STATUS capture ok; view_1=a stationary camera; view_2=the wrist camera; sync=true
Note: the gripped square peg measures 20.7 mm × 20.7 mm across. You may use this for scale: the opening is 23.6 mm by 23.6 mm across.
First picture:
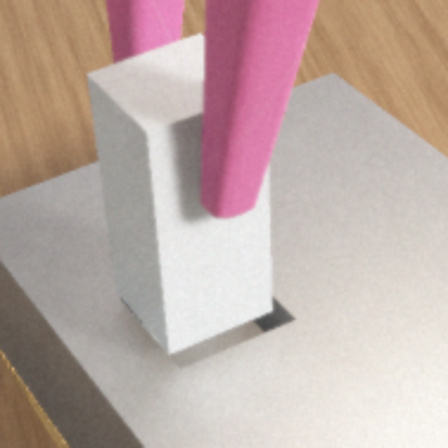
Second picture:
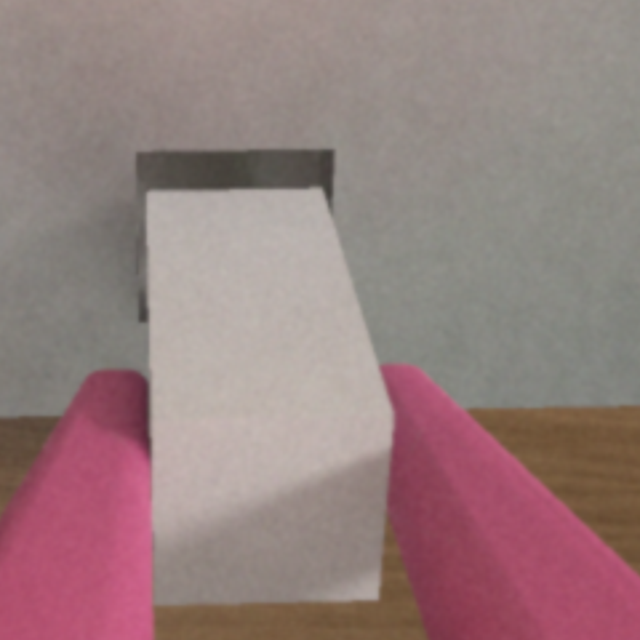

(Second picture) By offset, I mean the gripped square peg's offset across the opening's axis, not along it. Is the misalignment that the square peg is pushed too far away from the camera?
Yes

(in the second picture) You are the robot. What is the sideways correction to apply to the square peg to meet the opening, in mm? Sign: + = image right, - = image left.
+0.6 mm

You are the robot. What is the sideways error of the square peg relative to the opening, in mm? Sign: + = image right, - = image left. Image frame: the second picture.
-0.6 mm

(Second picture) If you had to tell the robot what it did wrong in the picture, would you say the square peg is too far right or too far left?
I'd say it's too far left.
